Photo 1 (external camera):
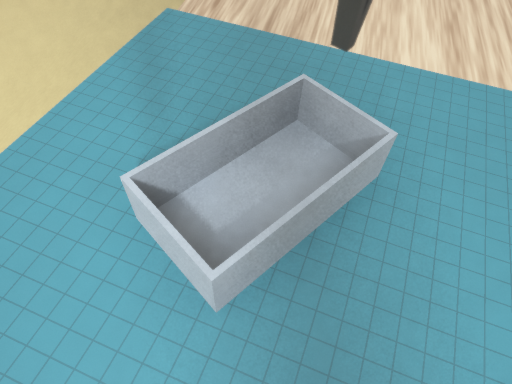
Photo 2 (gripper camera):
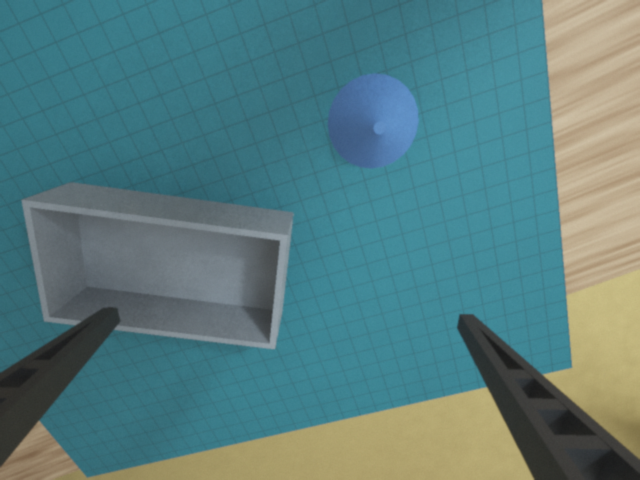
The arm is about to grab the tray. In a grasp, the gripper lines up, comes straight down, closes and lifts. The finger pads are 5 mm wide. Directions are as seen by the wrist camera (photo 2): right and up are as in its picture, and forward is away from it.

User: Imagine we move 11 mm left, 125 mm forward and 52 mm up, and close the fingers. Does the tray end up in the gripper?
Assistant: No.

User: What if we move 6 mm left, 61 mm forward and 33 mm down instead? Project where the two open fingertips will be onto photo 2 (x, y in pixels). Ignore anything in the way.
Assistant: (179, 358) and (393, 362)

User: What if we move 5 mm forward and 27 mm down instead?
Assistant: (128, 397) and (451, 404)

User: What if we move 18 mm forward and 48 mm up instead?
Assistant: (148, 164) and (438, 168)
